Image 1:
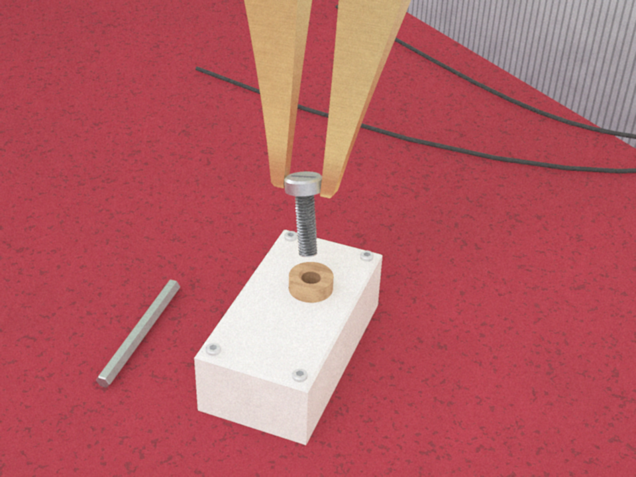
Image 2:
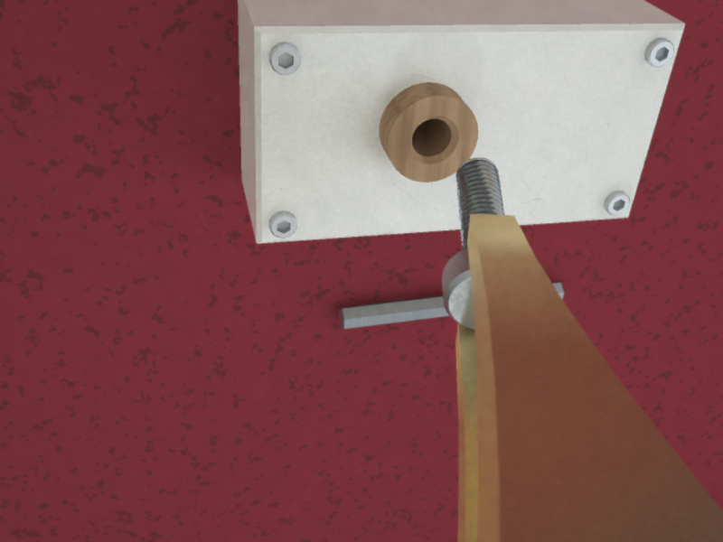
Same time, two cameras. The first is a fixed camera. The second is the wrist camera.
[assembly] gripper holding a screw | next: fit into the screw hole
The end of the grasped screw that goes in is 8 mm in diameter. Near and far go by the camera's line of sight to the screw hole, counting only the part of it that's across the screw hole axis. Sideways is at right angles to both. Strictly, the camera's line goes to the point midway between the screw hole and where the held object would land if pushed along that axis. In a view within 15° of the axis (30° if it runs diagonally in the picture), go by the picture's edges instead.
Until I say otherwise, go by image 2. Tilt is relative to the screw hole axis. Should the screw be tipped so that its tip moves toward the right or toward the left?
Its tip should move toward the left.
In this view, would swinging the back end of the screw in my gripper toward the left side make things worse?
Yes
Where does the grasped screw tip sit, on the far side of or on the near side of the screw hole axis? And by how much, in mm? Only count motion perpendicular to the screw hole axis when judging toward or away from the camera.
3 mm to the far side
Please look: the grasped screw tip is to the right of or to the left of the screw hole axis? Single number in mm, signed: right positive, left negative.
3
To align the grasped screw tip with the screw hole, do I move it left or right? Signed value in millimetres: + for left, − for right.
3
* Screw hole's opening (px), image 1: x=311, y=275
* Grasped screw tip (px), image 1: x=308, y=254
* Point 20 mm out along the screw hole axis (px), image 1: x=312, y=237
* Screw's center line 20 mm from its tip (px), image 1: x=305, y=207
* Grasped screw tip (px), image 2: x=476, y=173
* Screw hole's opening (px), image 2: x=433, y=140
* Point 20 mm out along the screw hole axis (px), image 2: x=467, y=188
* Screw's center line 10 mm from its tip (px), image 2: x=481, y=208
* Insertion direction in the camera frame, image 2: [-0.23, -0.56, 0.80]
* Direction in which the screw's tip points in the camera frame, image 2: [0.03, -0.70, 0.71]
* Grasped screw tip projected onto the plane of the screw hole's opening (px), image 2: x=452, y=140
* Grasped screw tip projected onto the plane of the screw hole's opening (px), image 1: x=307, y=281
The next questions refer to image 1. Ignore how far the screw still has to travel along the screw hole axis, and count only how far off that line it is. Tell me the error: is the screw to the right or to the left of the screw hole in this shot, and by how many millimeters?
To the left, 2 millimeters
